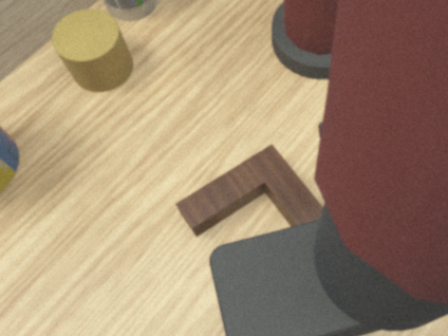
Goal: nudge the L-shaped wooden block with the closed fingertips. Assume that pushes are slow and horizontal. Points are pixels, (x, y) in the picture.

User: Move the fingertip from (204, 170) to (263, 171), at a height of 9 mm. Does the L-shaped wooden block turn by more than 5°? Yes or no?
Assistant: Yes
